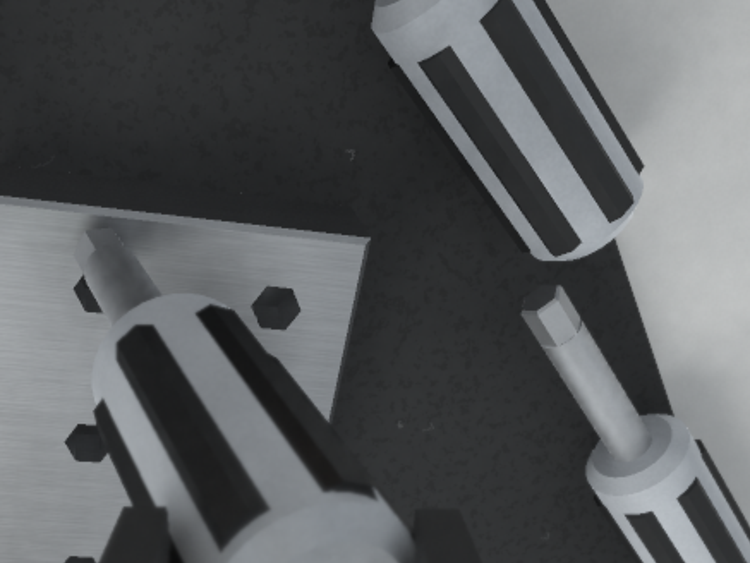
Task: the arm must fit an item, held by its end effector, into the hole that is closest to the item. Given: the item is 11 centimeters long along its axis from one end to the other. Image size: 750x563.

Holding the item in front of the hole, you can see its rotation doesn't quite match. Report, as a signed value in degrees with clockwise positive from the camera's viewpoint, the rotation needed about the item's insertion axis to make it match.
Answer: +9 degrees
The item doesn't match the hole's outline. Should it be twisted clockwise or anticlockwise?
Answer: clockwise
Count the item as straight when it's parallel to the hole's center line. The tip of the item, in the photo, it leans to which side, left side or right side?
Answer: left
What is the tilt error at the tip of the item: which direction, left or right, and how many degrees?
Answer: Left, 12°
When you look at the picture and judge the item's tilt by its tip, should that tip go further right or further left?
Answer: The tip should go further right.
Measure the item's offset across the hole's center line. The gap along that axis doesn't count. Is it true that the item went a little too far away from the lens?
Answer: No
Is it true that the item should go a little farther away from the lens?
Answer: Yes
